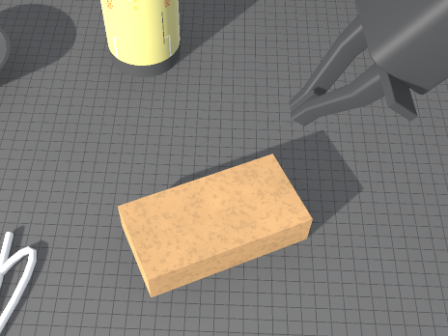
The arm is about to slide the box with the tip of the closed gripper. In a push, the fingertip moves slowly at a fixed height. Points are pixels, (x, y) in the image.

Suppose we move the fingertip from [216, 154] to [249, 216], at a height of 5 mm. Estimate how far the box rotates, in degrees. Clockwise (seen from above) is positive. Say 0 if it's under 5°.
37

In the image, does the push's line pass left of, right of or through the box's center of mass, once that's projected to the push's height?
Right of it

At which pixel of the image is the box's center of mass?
[214, 222]

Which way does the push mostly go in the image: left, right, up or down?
down
